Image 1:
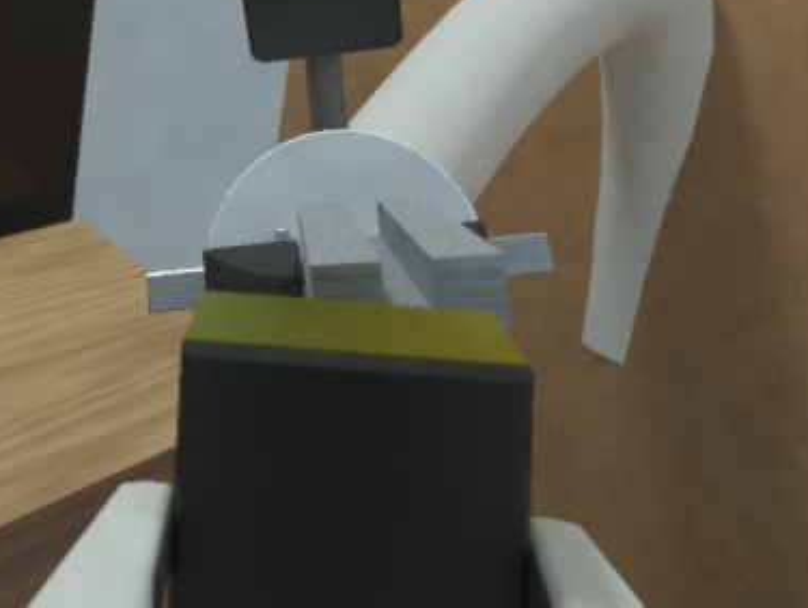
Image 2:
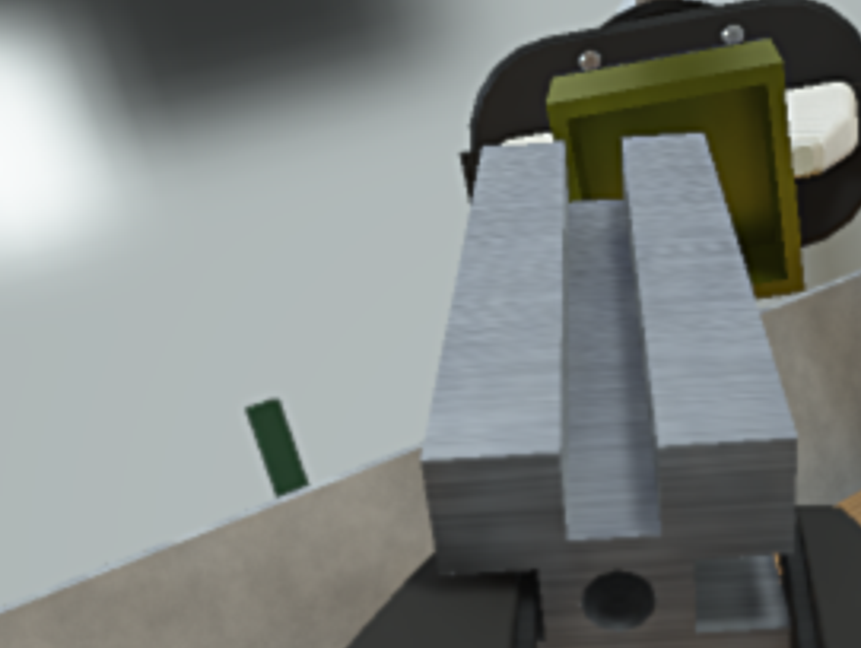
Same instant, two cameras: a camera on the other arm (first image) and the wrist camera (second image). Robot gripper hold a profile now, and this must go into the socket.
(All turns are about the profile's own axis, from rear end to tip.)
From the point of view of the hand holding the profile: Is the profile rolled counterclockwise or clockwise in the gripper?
Counterclockwise

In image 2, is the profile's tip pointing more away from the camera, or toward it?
Away
